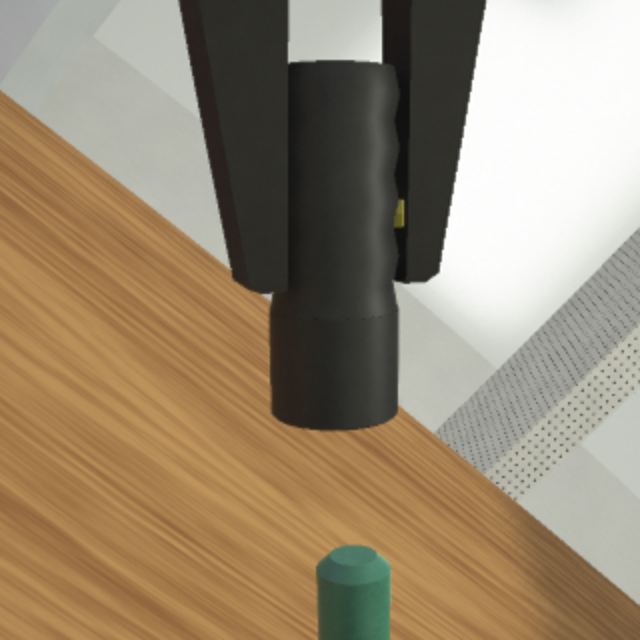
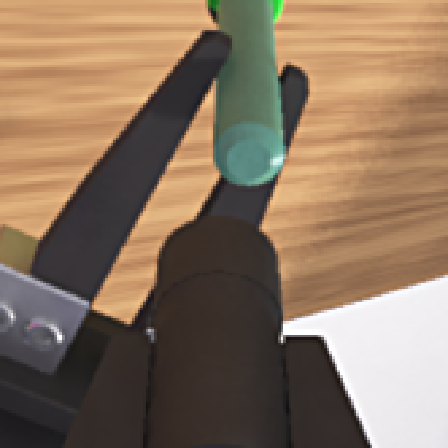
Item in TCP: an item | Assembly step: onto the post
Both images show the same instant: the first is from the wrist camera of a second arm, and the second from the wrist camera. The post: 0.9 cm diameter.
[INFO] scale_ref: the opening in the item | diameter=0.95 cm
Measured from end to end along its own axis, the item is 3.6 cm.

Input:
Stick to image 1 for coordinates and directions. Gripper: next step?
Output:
Shift the item 2 mm to the right and 4 mm further from the camera. Then slide it straight on.
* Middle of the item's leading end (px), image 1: (334,412)
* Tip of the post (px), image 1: (353,554)
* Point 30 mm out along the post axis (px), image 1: (351,303)
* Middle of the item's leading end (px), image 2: (217,266)
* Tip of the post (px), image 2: (248,160)
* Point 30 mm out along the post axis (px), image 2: (252,300)
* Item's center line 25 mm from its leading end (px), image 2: (217,412)
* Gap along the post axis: 19 mm
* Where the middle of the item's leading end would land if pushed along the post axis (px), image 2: (219,182)
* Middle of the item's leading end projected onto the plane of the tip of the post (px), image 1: (337,571)

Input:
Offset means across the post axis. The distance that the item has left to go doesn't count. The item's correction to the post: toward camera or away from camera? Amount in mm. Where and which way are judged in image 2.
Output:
Toward camera, 3 mm.

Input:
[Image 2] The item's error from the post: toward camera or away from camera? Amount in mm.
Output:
Away from camera, 3 mm.
